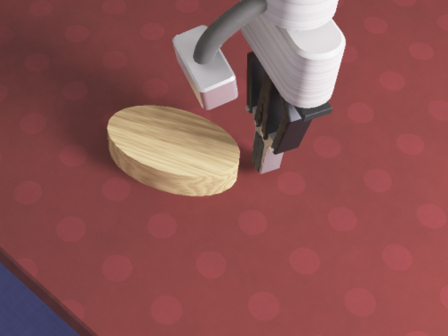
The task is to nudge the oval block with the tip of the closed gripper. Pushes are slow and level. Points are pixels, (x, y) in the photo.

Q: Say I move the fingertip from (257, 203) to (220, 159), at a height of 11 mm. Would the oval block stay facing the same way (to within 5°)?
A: No.
